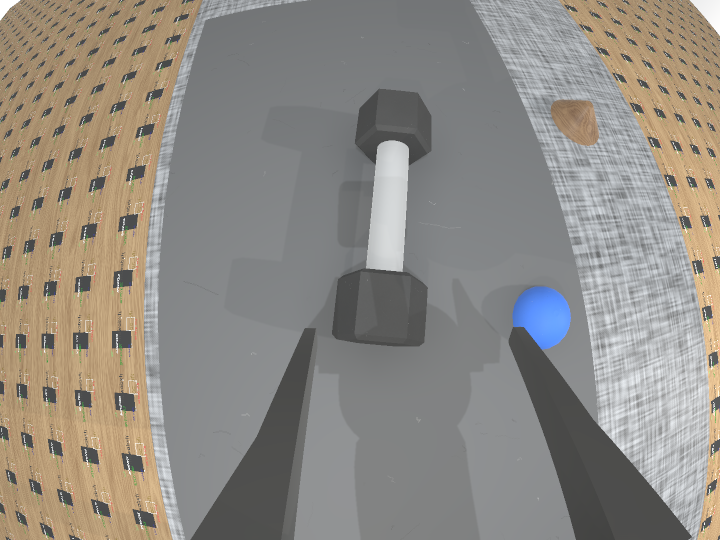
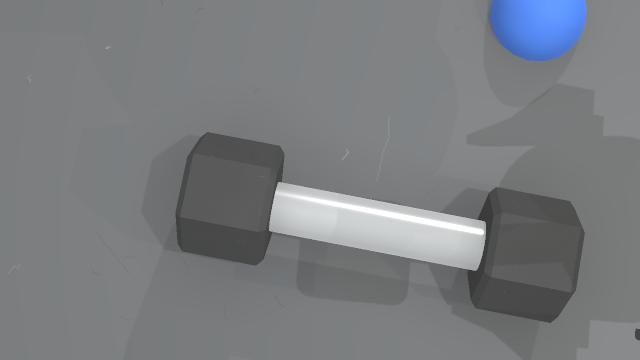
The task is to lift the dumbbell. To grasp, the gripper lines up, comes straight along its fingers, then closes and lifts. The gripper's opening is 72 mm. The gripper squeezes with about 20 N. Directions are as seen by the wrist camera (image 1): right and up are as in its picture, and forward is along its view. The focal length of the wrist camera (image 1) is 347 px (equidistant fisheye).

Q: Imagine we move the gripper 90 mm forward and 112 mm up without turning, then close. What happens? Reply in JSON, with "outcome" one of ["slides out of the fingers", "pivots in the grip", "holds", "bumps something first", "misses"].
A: {"outcome": "misses"}

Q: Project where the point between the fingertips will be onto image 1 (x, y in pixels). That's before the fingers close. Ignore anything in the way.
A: [392, 132]

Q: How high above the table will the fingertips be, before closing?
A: 62 mm

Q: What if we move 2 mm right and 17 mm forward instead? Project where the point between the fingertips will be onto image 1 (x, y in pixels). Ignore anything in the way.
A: [414, 328]

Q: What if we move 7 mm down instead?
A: [417, 356]
